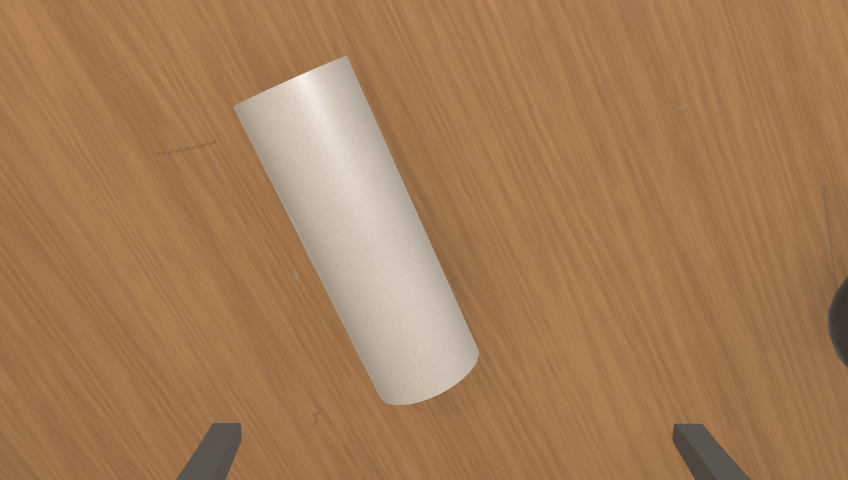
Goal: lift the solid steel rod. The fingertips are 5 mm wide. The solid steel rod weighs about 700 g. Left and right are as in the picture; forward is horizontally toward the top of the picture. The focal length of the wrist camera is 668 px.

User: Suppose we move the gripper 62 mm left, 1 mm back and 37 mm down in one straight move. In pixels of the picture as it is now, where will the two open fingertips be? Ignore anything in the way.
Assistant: [63, 365] and [419, 366]

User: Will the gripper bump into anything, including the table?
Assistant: Yes

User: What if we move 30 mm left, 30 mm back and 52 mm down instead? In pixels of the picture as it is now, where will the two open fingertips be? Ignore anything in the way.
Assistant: [195, 421] and [515, 421]

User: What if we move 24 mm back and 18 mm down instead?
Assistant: [264, 470] and [640, 470]

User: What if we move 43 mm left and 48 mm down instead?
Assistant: [142, 344] and [480, 345]
